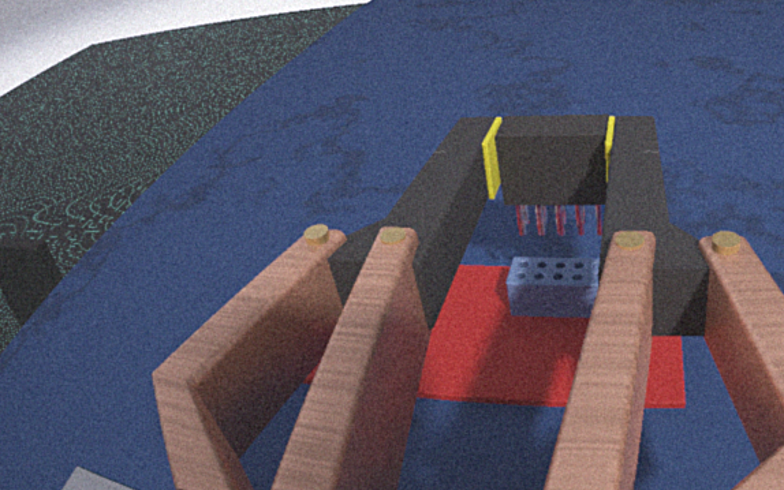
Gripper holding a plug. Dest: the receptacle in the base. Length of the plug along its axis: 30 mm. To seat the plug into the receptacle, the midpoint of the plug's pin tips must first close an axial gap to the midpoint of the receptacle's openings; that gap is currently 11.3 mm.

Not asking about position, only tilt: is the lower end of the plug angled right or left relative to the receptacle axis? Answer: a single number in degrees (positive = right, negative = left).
1
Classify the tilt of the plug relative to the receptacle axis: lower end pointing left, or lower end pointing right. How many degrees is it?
right, 1 degree
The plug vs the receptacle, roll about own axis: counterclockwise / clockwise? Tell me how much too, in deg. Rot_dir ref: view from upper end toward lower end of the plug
0 degrees
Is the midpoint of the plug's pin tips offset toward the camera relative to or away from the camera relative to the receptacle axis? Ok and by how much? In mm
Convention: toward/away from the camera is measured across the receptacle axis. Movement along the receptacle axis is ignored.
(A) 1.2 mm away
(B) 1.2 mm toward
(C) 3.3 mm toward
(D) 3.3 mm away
D
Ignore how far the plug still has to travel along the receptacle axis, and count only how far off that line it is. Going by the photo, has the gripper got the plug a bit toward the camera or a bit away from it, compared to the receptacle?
A bit away from the camera, 3.3 mm.
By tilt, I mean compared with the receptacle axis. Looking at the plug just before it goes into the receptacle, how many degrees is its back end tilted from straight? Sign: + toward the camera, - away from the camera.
+2°
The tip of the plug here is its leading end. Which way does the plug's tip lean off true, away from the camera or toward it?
Away
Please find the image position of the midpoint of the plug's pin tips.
[562, 227]
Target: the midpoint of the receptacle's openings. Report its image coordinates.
[559, 270]
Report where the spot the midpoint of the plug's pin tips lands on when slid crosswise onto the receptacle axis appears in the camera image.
[556, 235]
